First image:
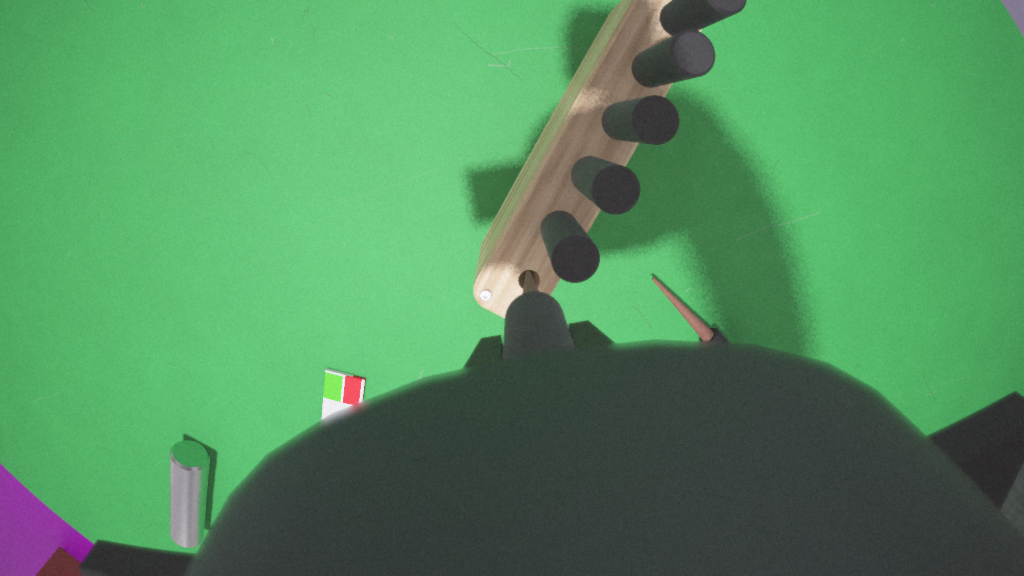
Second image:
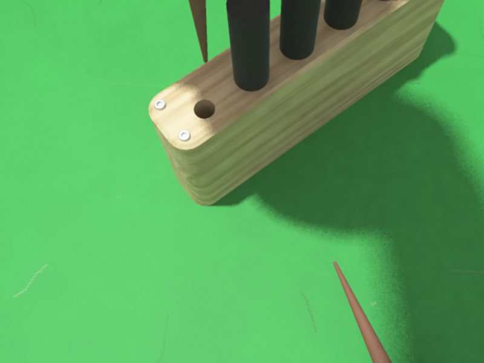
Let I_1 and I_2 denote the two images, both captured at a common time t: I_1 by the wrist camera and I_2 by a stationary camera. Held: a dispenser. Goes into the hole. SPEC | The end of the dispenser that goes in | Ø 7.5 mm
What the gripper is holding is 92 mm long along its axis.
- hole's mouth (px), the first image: [529, 280]
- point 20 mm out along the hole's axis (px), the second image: [198, 80]
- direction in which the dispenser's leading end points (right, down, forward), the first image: [0.00, -0.22, 0.97]
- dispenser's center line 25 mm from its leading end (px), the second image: [198, 9]
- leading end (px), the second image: [205, 60]
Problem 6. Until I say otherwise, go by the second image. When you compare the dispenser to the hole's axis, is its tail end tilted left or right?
right
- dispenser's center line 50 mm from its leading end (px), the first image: [534, 320]
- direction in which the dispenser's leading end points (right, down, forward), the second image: [0.03, 0.42, 0.91]
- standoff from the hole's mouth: 19.2 mm
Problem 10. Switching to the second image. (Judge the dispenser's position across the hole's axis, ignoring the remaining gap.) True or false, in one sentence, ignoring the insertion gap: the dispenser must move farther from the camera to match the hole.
False, it must not move farther from the camera.
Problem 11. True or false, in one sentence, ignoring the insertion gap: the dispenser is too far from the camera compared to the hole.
True, it is too far from the camera.
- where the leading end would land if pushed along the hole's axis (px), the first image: [525, 258]
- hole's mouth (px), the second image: [204, 109]
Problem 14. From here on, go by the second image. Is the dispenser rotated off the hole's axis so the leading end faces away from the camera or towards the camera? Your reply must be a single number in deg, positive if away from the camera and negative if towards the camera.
-4
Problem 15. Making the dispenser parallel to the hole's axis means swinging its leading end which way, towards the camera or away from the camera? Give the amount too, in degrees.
away, 4 degrees
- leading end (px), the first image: [528, 273]
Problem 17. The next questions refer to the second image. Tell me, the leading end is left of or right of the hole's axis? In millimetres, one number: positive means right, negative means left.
+3.9
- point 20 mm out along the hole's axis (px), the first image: [532, 298]
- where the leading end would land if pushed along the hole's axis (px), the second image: [211, 89]
